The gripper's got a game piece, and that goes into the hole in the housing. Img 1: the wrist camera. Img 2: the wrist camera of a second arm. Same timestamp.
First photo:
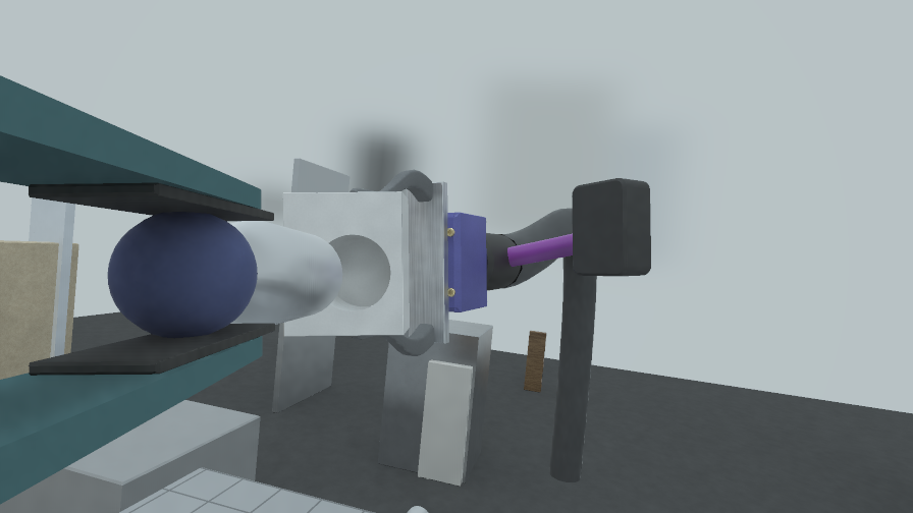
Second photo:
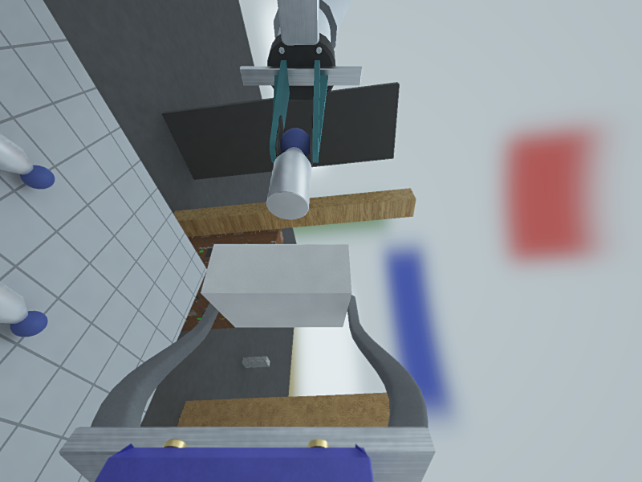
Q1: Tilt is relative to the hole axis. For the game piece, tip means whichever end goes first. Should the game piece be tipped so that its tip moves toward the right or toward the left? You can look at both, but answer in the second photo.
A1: Its tip should move toward the right.

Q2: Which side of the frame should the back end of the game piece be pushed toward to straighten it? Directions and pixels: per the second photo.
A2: Left

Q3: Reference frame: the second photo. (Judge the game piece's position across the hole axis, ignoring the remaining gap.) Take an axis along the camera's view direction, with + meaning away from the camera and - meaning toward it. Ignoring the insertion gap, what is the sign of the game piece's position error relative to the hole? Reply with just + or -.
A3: +

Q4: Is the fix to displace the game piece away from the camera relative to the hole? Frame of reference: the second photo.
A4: No

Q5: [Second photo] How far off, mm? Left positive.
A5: -1.6 mm

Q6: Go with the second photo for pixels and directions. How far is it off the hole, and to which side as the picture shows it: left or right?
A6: 1.6 mm to the right
